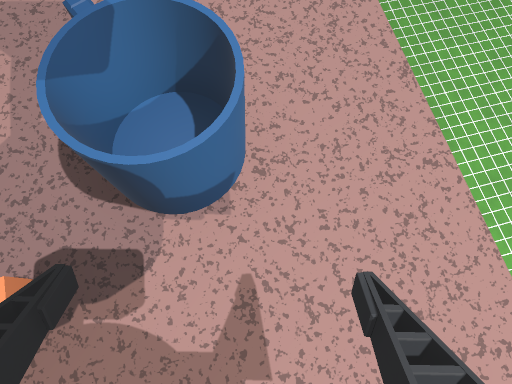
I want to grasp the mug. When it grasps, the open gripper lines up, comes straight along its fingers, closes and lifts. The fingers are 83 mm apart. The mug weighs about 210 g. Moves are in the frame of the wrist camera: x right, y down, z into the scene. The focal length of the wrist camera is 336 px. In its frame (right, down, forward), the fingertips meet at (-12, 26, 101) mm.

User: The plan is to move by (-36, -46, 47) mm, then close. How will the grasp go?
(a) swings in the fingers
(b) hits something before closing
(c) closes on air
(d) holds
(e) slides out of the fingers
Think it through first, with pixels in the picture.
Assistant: Open fingertips: (52, 144) and (241, 149)
Their height above the table: 57 mm
Way in: clear.
The fingers overlap it by 24 mm from their tips.
They meet a corner or a slope.
That's too steep for friction to hold.
Answer: e
